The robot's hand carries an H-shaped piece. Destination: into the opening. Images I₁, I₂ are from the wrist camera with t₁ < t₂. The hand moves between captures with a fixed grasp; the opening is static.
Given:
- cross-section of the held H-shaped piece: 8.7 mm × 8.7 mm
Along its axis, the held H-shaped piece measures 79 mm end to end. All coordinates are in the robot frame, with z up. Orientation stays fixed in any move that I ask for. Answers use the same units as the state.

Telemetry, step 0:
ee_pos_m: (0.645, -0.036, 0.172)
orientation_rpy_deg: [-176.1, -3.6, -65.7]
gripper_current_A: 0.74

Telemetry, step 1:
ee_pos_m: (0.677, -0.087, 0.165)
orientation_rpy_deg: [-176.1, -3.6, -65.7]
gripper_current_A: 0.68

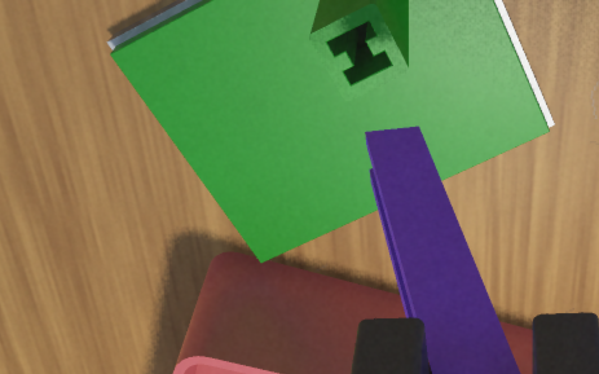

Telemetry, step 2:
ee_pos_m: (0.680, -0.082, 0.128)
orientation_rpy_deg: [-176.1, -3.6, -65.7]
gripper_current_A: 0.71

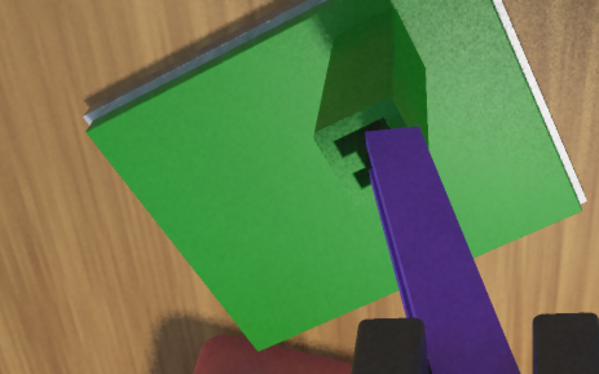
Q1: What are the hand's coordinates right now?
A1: (0.680, -0.082, 0.128)

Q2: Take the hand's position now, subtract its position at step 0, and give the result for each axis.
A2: (0.035, -0.046, -0.044)

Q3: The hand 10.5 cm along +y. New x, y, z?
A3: (0.680, 0.023, 0.128)

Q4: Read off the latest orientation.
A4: [-176.1, -3.6, -65.7]
